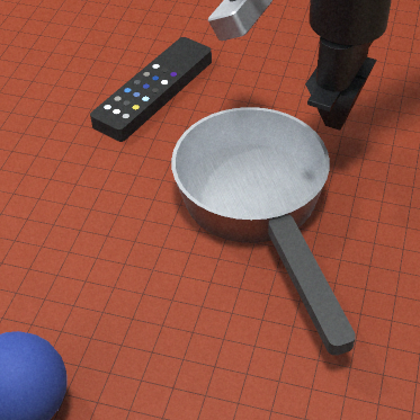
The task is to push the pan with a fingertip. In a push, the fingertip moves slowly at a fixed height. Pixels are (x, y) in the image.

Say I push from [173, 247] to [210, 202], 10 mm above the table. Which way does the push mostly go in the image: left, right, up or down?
up

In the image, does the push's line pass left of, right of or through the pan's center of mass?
Left of it

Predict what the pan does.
It slides, and turns clockwise by about 10° (seen from above).
